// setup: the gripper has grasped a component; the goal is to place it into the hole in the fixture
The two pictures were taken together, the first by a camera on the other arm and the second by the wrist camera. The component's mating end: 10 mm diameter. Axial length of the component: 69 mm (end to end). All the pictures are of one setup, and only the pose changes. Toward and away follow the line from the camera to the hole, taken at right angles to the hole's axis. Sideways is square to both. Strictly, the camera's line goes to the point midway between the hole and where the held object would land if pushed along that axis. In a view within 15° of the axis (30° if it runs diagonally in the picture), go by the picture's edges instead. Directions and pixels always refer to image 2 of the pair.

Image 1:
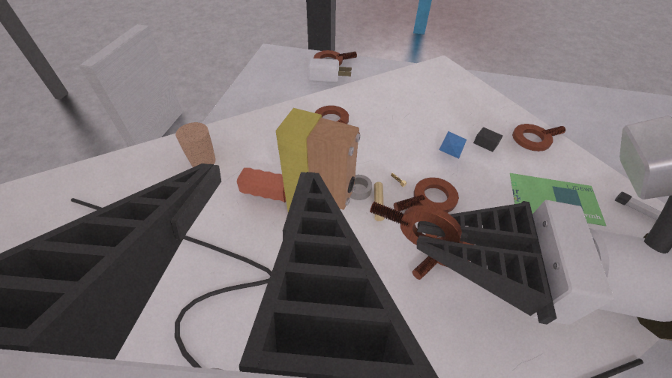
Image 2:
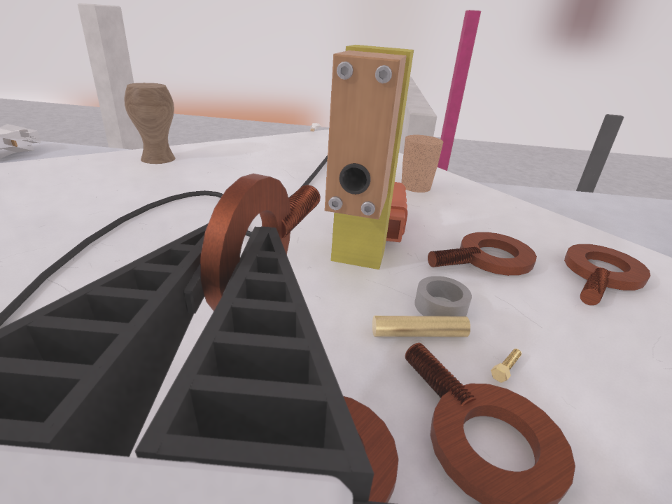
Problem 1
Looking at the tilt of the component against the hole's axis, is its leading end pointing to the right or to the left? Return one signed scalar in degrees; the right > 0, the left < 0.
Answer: 6
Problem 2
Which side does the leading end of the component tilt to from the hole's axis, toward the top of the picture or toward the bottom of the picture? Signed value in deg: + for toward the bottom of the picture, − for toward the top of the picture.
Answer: 0

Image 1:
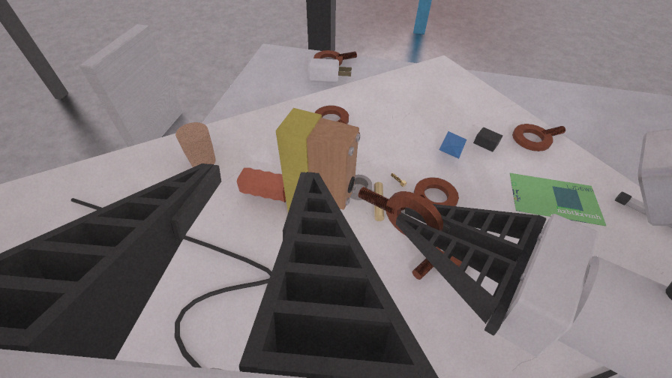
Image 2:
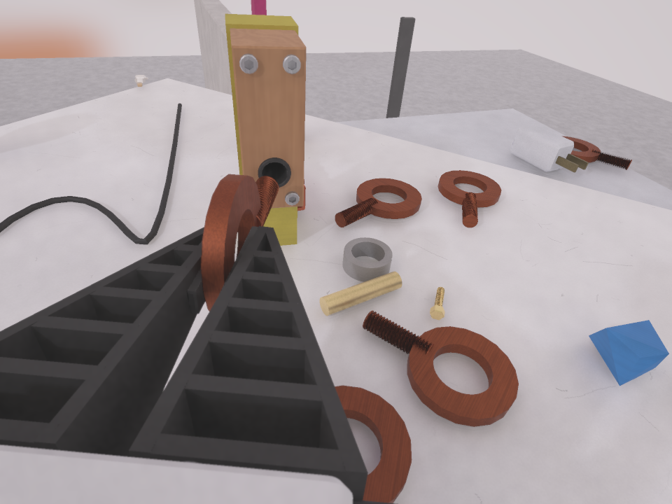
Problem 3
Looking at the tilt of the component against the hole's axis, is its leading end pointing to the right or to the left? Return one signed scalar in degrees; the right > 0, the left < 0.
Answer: 15
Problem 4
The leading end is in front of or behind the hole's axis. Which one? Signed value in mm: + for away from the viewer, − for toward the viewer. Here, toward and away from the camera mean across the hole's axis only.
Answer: 0.1
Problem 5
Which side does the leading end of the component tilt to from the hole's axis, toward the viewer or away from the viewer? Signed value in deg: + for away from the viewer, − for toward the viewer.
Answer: 8

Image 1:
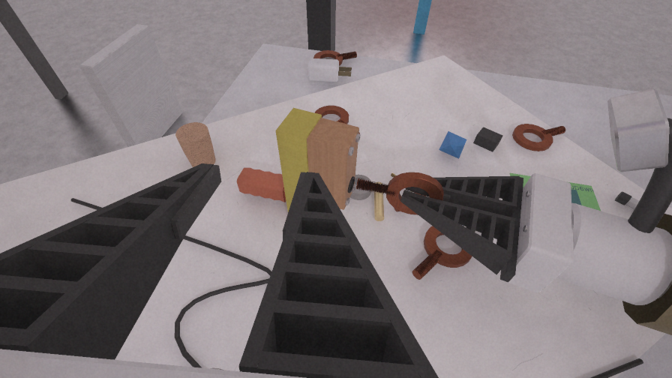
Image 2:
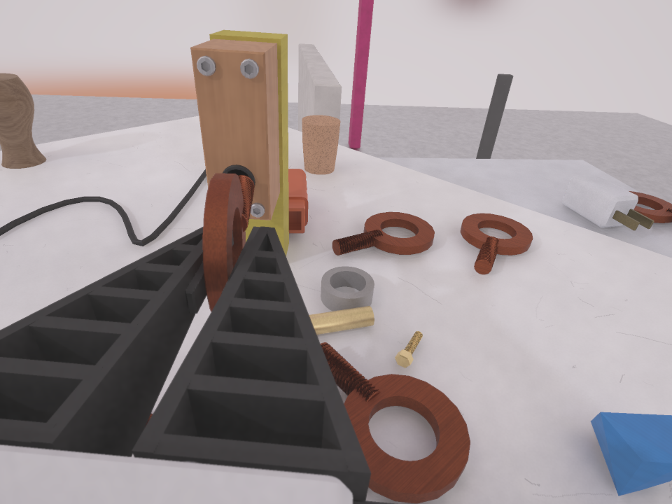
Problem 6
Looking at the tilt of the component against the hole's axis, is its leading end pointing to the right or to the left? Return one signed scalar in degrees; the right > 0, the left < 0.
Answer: -6

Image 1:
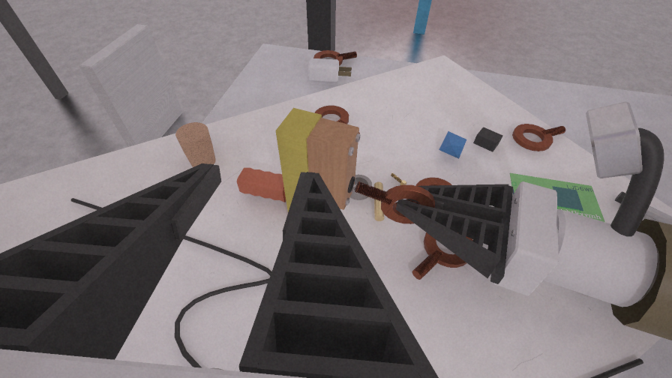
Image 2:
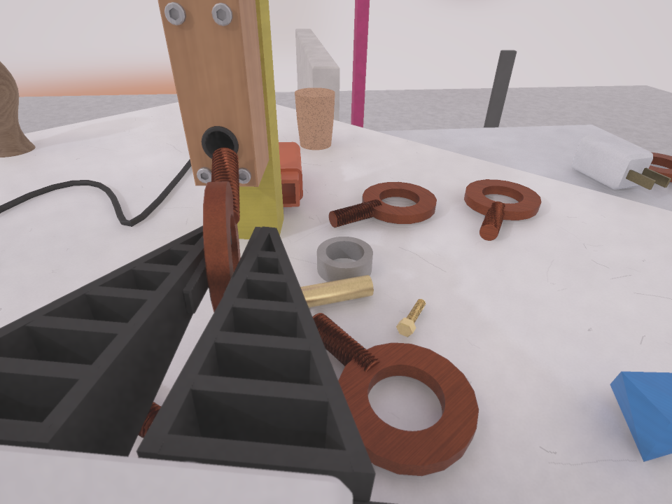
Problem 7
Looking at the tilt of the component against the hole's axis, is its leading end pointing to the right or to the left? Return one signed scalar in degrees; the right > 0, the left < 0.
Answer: -10
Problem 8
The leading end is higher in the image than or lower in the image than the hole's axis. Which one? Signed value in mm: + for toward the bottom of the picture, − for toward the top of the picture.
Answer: 3.5
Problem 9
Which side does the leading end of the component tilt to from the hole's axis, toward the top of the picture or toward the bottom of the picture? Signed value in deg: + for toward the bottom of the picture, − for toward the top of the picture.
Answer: -19
